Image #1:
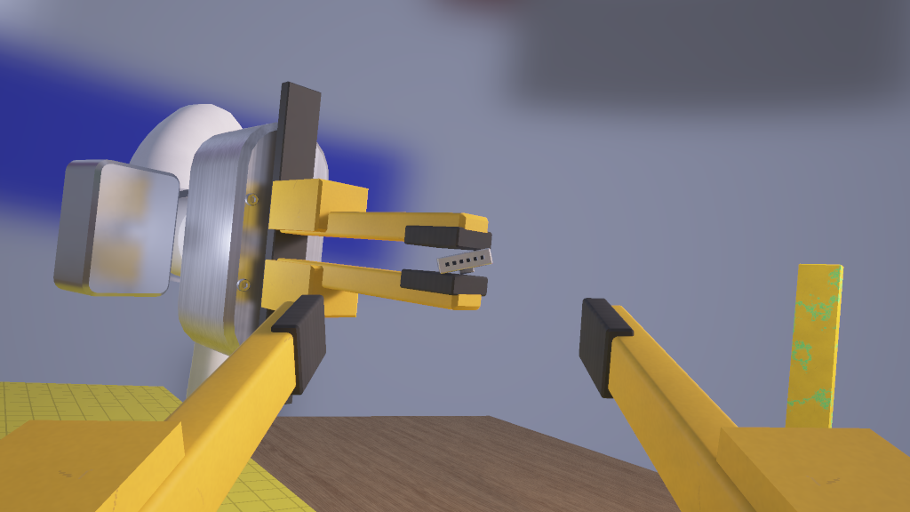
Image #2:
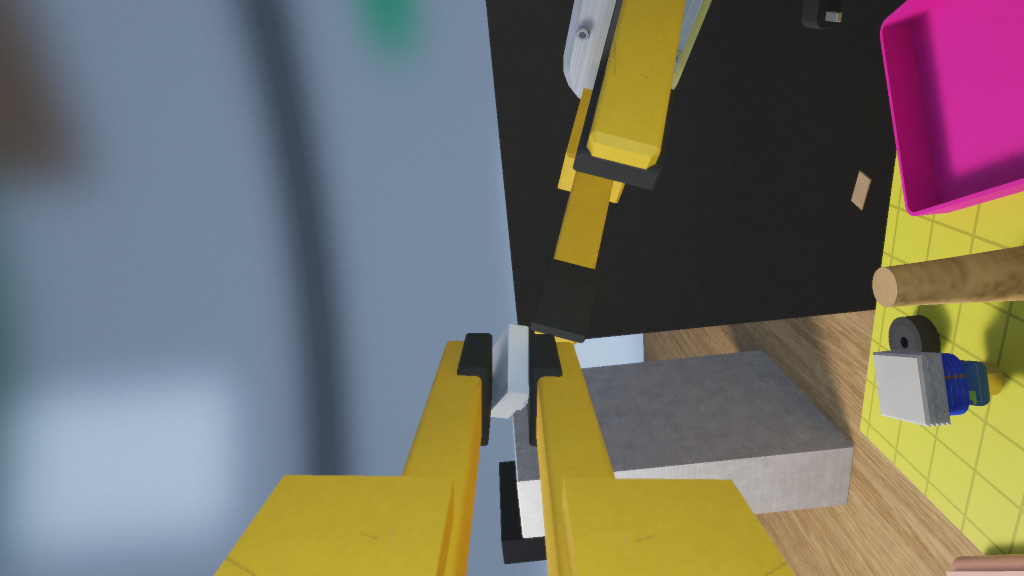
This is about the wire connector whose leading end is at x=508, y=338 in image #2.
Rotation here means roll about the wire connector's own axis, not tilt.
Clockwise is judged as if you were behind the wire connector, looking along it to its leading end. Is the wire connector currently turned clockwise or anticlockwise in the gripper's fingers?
Clockwise

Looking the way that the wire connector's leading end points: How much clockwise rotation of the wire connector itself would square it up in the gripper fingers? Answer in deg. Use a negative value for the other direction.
-17

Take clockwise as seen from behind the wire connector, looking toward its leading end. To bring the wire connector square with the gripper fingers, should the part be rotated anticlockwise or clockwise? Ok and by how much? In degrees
17 degrees anticlockwise

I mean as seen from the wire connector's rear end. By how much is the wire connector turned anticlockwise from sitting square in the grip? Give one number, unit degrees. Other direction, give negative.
-17
